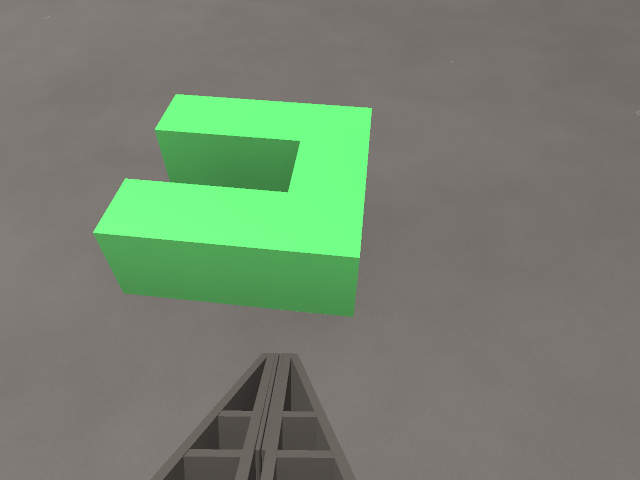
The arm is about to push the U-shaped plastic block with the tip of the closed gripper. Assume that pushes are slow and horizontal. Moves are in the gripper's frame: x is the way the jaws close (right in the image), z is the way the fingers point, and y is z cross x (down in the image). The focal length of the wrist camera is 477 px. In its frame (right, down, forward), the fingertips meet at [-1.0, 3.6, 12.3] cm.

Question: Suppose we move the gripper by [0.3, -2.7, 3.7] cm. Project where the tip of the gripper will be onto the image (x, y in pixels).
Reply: [299, 246]

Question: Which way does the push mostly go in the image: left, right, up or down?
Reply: up

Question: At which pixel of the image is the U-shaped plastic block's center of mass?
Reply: [266, 195]

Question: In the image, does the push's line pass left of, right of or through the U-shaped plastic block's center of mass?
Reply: Right of it

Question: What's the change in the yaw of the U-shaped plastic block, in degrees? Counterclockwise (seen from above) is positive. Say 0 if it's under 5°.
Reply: 9
